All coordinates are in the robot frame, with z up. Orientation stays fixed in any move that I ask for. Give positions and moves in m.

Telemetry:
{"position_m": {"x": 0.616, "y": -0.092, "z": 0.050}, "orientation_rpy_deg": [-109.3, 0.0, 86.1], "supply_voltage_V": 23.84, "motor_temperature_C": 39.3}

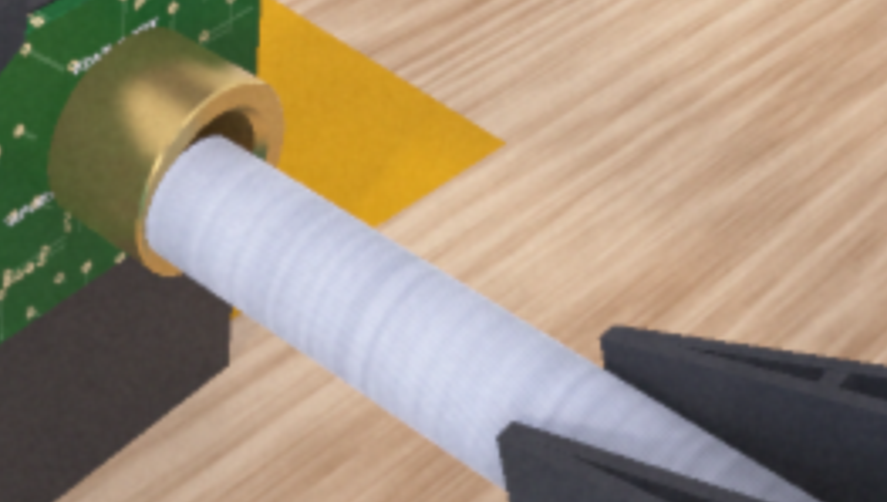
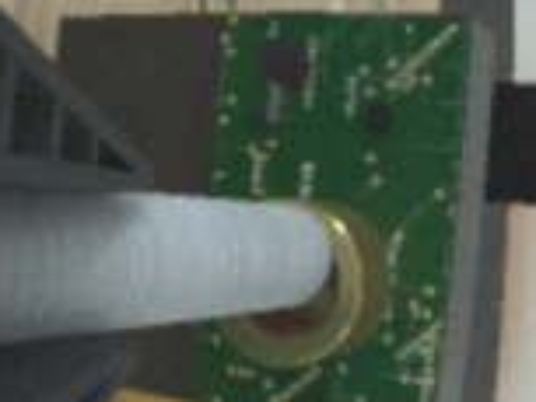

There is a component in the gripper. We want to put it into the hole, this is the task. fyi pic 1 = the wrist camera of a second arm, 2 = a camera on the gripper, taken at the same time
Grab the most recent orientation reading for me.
[-109.3, 0.0, 86.1]
